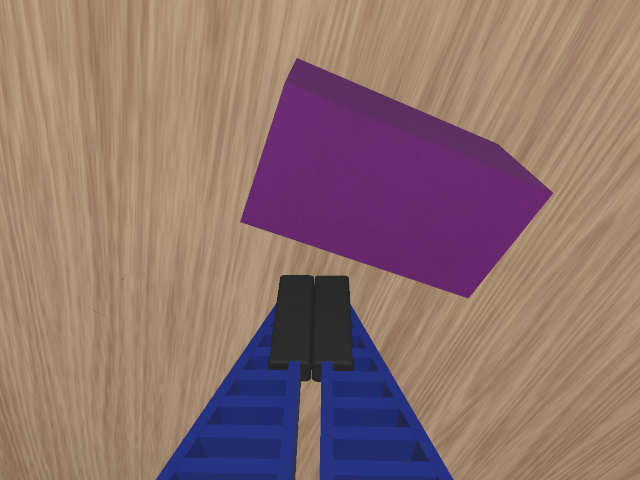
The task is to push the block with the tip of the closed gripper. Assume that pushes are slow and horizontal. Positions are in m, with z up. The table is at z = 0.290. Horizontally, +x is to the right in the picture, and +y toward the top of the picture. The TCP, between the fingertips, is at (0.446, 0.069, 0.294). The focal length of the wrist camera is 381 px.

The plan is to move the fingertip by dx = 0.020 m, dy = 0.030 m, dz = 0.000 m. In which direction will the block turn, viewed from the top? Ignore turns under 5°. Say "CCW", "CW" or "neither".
CCW
